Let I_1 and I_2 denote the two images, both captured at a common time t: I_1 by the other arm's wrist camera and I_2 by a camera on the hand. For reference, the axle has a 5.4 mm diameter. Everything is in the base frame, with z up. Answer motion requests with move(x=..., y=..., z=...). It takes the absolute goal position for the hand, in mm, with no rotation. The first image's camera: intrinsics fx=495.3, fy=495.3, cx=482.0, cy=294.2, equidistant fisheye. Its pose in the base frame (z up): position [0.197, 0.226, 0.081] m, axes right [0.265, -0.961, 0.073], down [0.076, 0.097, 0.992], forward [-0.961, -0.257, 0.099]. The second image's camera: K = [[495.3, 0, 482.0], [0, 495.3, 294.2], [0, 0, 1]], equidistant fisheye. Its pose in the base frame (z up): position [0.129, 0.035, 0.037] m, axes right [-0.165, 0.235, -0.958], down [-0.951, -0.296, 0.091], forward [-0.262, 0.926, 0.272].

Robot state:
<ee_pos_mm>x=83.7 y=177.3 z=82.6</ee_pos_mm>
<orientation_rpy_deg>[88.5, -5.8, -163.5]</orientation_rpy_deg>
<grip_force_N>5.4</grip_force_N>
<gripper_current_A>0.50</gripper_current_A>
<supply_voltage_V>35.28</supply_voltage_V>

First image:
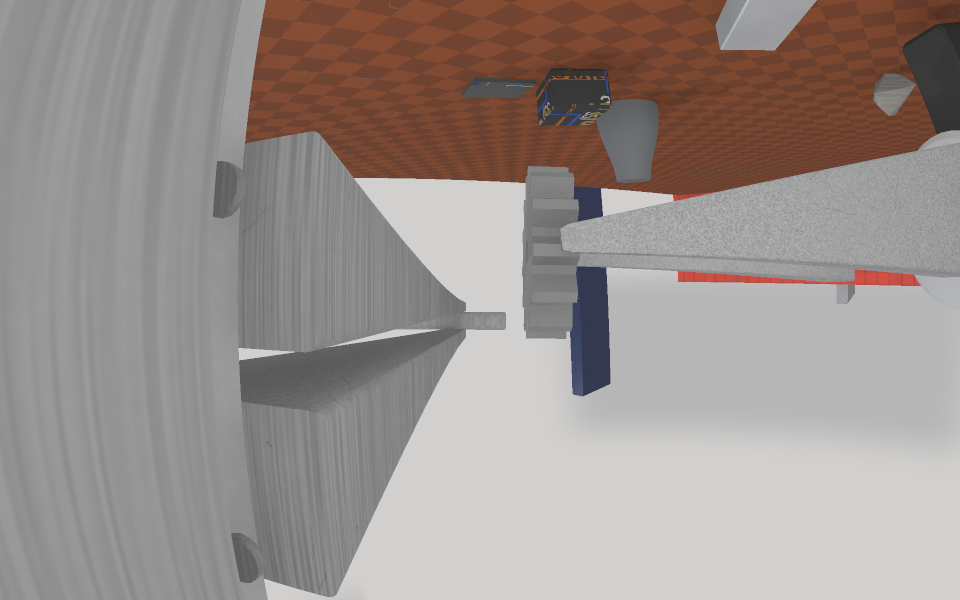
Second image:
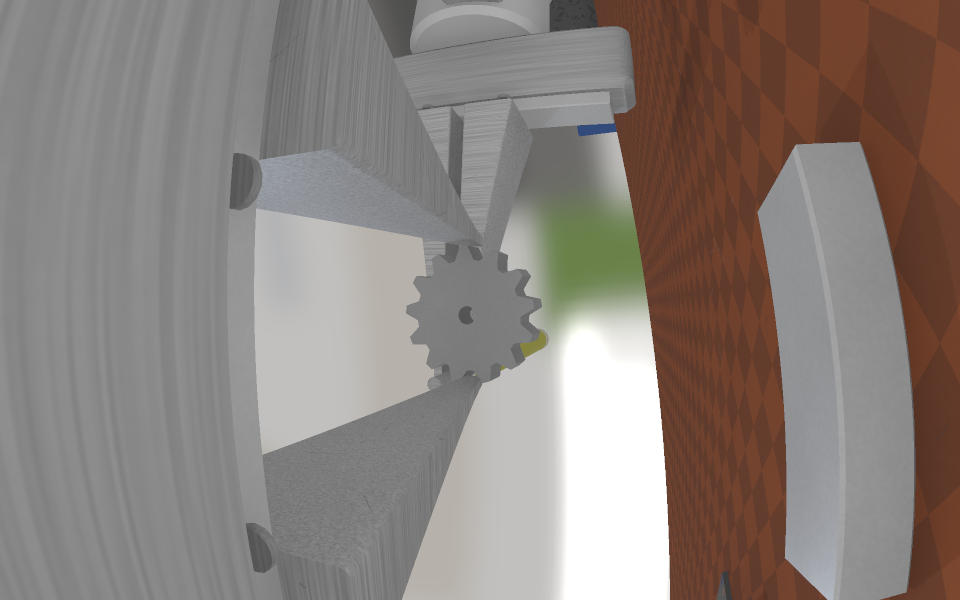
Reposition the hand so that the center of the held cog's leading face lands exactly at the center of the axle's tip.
move(x=59.0, y=176.3, z=103.2)
